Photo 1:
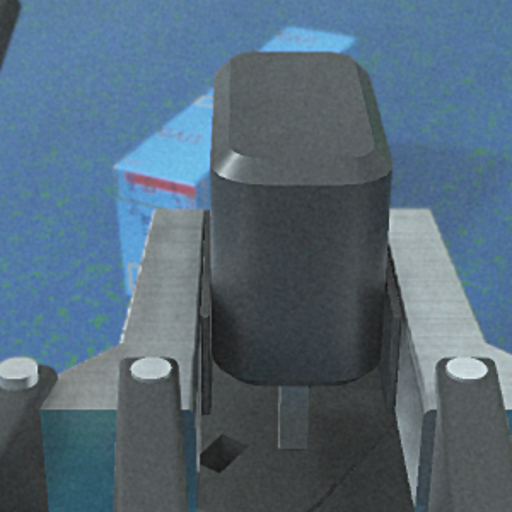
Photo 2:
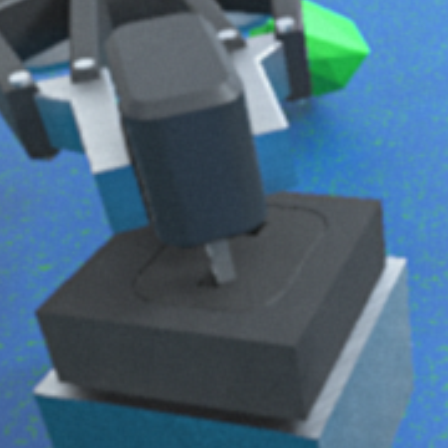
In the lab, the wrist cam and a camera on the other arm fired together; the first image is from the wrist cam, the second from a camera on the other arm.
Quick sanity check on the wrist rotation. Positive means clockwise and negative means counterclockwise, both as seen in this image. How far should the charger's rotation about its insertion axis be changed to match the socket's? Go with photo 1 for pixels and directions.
36°

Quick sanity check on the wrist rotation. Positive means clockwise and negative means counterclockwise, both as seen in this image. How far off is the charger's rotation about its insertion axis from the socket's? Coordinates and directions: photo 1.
-36°

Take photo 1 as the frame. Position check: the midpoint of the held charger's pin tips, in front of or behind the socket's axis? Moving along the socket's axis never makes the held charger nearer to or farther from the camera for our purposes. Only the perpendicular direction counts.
behind

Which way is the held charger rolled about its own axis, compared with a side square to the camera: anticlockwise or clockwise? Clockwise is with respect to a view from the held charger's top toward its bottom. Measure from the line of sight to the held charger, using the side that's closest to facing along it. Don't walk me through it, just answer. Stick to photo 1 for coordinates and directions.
anticlockwise

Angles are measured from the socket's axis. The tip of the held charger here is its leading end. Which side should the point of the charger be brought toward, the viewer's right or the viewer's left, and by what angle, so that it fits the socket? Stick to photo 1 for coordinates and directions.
The viewer's right, 2°

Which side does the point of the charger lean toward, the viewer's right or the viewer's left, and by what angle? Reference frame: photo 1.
The viewer's left, 2°

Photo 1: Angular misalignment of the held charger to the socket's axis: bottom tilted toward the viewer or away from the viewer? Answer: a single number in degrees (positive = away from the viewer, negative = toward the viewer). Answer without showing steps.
-4
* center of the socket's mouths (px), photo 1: [263, 414]
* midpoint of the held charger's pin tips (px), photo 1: [289, 395]
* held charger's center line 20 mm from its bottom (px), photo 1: [292, 282]
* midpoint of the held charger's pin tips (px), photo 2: [215, 248]
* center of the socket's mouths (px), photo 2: [234, 251]
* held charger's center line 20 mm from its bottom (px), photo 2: [197, 174]
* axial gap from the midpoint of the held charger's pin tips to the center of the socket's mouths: 0.27 cm
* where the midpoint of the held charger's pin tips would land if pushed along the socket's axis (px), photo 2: [217, 257]
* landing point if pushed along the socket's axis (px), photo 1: [290, 409]
